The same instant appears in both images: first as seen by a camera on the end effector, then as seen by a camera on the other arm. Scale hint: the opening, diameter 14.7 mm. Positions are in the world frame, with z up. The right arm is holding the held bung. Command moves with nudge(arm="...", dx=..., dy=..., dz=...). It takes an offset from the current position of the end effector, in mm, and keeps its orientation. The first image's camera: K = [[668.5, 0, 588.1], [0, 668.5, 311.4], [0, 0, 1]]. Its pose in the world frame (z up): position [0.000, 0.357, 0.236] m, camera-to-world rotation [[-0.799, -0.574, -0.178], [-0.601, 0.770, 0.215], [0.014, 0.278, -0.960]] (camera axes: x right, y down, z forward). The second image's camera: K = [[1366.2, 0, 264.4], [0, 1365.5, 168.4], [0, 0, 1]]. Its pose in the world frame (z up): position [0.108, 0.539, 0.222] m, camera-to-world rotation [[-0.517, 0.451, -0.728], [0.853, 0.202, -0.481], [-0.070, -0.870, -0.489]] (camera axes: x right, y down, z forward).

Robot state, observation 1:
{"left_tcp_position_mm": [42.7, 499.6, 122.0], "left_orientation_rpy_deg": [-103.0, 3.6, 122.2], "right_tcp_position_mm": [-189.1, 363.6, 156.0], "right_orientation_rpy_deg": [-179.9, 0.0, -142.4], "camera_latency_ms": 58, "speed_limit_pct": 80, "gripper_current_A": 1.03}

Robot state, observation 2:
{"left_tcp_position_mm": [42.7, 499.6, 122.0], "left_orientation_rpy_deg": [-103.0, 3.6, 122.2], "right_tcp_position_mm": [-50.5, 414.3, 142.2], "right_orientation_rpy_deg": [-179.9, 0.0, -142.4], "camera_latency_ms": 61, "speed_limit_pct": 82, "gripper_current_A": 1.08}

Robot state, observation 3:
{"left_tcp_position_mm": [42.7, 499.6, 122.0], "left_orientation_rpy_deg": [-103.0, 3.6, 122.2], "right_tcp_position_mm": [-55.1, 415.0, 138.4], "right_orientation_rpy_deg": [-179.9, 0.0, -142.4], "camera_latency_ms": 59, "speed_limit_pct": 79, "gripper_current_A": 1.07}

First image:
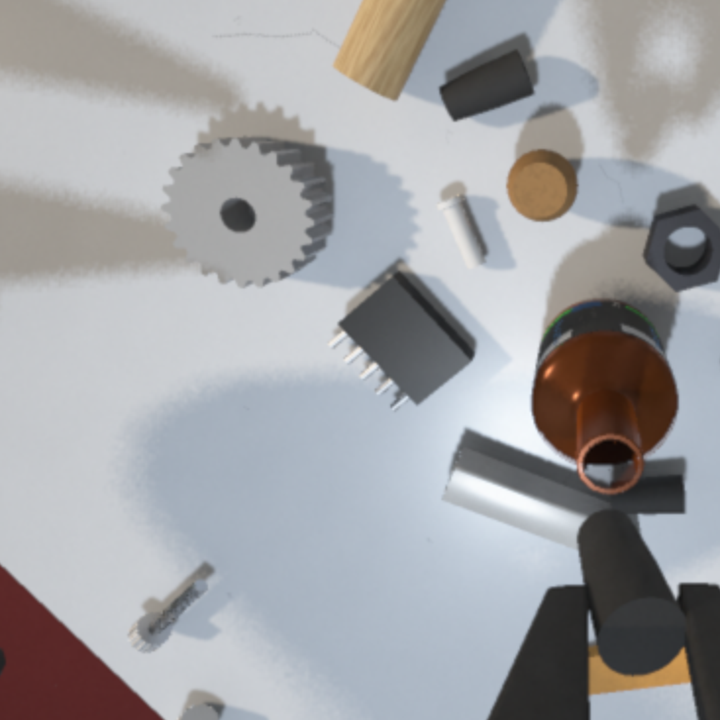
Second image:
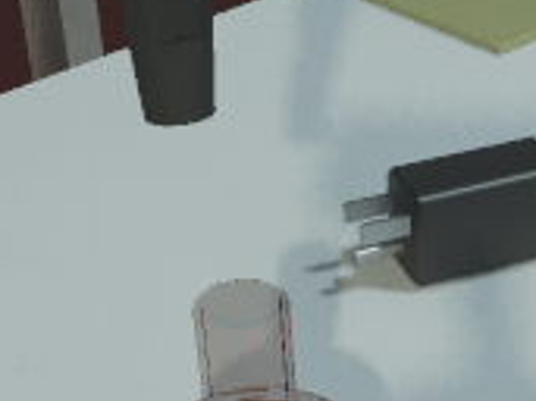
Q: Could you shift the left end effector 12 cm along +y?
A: nudge(arm="left", dx=0.0, dy=120.0, dz=0.0)

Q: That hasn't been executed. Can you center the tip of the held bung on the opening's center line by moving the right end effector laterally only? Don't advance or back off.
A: nudge(arm="right", dx=-6.4, dy=4.0, dz=0.0)

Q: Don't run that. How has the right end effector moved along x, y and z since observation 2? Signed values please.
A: [-4.6, 0.7, -3.8]
